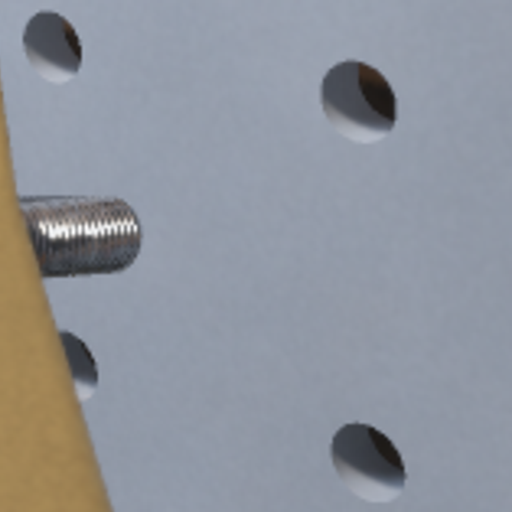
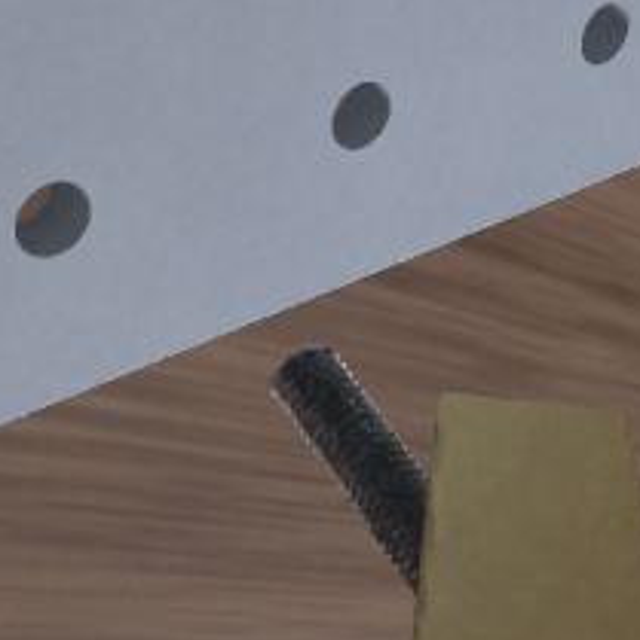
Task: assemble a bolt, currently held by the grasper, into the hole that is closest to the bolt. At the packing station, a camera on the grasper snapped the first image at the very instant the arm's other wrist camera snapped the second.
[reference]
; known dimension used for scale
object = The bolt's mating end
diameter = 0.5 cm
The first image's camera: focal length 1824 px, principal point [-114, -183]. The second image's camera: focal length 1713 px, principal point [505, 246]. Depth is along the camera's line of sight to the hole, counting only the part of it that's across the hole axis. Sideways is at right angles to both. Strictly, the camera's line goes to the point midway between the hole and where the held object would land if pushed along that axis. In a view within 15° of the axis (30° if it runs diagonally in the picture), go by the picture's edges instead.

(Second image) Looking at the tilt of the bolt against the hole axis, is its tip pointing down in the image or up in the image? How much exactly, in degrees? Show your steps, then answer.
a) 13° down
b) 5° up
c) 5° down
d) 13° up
Tip at [300, 368]
10 mm back along its center line: [382, 481]
If it were straight, that would be at [395, 444]
The difference has a component of 37.4 px down in the image
At about 16.24 px/mm, that's 37.4 / 16.24 = 2.3 mm
Its tail end leans asin(2.3 / 10) = 13° that way, so its tip points up in the image
Answer: d

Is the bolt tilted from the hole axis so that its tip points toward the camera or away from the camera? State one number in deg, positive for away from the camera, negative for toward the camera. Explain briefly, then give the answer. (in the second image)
If it were straight, the bolt would be seen about 49° from end-on
It's seen about 62° from end-on
Its tail end leans 62 - 49 = 13° away from the camera, so its tip points toward the camera
Answer: -13
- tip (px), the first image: [111, 234]
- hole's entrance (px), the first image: [358, 101]
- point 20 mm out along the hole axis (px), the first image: [210, 180]
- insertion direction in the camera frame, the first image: [0.68, -0.15, 0.72]
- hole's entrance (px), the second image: [53, 219]
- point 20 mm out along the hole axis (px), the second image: [200, 342]
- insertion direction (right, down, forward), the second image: [-0.66, -0.43, 0.62]
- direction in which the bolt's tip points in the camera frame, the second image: [-0.57, -0.68, 0.46]
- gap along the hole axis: 28.2 mm
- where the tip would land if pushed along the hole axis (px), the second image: [79, 192]
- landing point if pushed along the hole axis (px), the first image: [331, 116]

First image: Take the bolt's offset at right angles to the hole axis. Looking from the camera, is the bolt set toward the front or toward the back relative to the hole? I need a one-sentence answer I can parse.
It is set toward the back.

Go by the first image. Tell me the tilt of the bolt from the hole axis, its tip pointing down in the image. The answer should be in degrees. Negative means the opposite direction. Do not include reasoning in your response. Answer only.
13

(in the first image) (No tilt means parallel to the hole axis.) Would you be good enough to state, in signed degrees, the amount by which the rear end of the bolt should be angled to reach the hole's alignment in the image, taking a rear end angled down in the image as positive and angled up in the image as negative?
+13°
